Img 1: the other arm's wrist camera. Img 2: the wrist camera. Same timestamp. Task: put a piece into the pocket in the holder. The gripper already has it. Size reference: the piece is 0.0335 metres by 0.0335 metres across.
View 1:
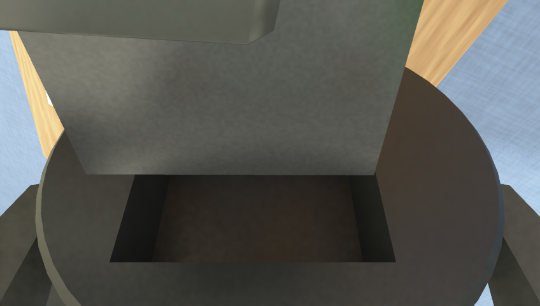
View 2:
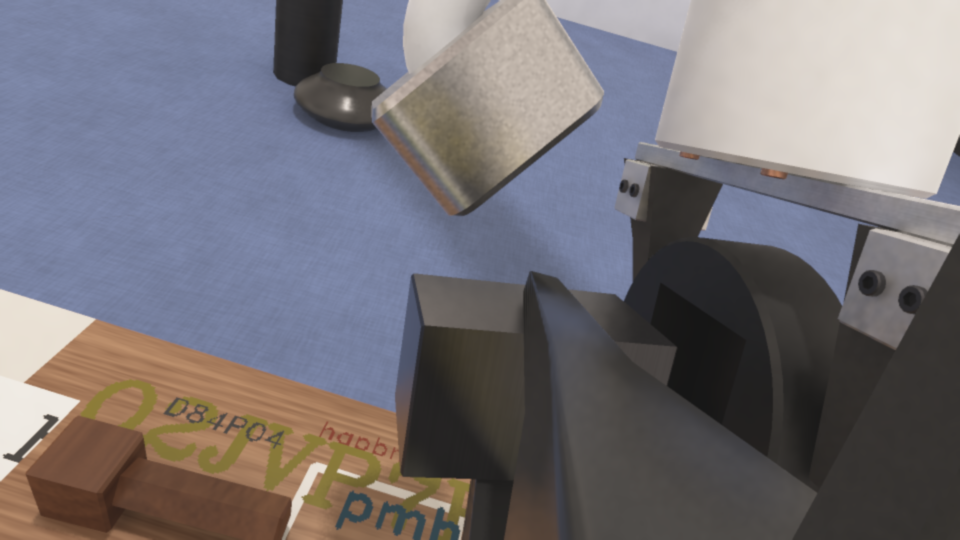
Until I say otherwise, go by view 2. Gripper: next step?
It's lined up and straight, so slide it straight in.
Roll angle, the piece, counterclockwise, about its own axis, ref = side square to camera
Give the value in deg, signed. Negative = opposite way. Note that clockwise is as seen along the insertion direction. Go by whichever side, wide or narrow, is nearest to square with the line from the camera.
-25.5
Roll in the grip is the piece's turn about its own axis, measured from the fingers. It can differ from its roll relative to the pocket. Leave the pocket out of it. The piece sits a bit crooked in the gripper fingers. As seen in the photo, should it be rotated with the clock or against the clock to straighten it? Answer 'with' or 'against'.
with
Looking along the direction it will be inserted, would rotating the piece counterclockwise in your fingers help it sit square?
No
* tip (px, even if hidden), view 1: (237, 89)
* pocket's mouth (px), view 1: (256, 157)
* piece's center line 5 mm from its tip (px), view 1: (236, 59)
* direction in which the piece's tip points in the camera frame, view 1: [-0.01, 0.69, 0.73]
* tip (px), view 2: (629, 382)
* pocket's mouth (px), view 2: (678, 381)
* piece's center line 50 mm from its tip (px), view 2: (424, 367)
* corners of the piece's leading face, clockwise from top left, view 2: (617, 297), (677, 348), (642, 480), (592, 407)
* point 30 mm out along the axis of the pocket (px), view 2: (565, 373)
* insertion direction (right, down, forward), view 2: [0.97, 0.10, 0.21]
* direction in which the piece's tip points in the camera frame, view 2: [0.97, 0.10, 0.21]
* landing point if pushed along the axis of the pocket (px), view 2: (682, 385)
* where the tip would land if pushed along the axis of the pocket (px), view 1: (242, 157)
